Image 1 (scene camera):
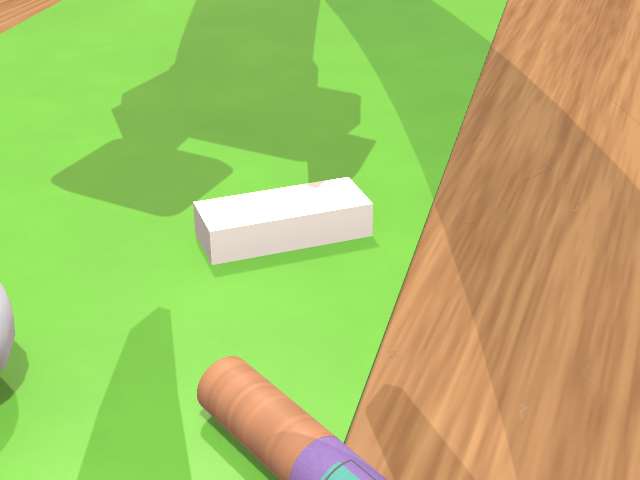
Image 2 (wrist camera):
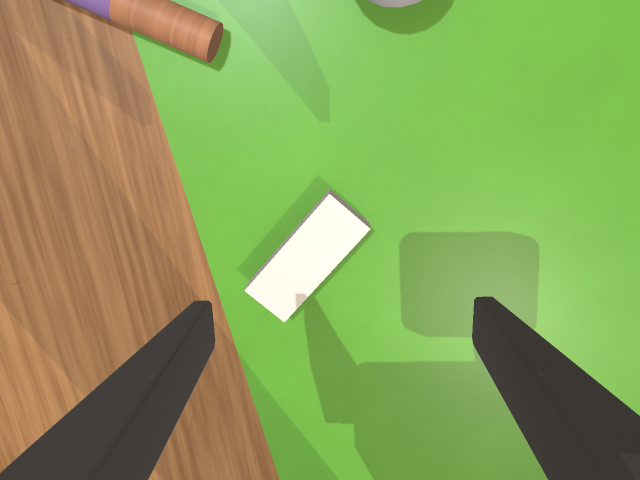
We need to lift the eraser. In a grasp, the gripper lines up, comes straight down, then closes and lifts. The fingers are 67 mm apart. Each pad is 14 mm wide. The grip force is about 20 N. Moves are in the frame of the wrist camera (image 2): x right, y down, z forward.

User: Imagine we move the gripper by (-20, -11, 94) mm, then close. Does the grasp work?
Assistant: Yes
